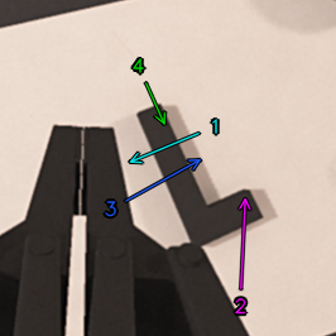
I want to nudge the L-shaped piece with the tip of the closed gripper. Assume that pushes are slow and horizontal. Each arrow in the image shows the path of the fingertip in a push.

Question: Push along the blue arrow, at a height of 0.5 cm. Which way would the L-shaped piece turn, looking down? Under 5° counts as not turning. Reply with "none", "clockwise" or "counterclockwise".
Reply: clockwise
